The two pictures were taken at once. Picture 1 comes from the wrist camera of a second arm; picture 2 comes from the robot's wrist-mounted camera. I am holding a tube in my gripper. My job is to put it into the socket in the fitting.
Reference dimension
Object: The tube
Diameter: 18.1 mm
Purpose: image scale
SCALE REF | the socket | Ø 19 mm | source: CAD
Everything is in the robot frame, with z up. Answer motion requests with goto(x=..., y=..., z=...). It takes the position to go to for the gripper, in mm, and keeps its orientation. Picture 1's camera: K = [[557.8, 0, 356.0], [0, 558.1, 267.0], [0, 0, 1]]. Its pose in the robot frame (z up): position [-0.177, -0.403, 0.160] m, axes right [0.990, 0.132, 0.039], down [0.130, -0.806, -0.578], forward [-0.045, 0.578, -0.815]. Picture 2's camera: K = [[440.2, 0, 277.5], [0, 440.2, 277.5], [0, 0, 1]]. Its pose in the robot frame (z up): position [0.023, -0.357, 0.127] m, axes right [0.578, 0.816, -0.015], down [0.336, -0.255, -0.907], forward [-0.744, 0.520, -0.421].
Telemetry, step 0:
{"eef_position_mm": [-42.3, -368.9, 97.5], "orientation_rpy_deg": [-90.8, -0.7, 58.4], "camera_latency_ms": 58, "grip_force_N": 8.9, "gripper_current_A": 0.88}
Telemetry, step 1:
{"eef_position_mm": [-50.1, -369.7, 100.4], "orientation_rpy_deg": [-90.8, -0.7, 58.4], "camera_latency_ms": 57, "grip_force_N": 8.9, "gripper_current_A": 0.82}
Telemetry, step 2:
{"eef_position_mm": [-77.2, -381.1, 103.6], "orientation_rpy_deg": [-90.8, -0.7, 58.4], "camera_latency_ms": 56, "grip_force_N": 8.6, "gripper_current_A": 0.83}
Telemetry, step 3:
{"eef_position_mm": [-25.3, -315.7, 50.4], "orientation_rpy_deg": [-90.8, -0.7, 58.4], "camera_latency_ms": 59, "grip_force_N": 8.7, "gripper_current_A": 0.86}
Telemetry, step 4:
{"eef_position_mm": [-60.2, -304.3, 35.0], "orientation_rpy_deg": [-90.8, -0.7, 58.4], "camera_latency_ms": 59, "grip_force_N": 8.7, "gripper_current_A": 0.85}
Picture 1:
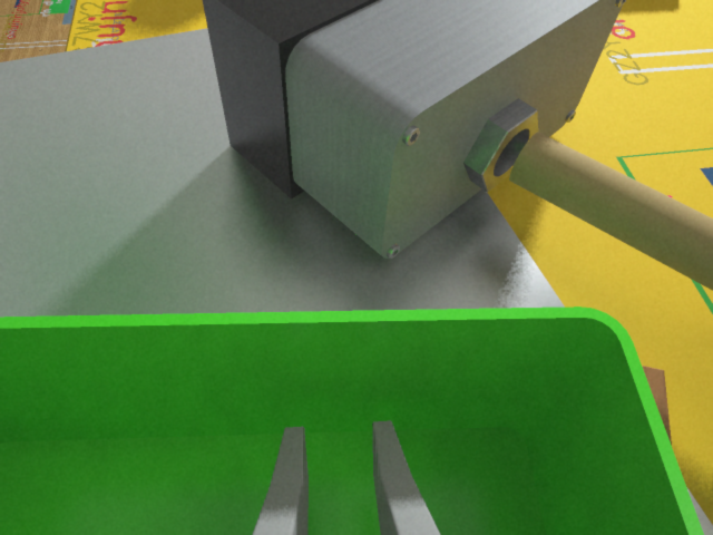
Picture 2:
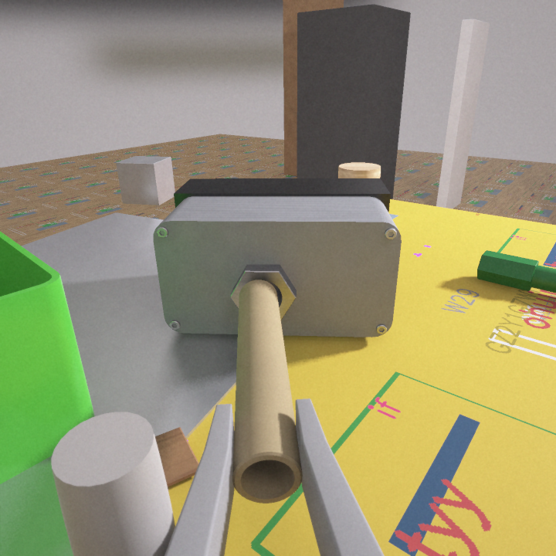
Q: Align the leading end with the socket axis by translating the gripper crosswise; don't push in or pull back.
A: goto(x=-59.2, y=-303.1, z=31.9)
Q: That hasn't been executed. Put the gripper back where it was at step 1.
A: goto(x=-50.1, y=-369.7, z=100.4)
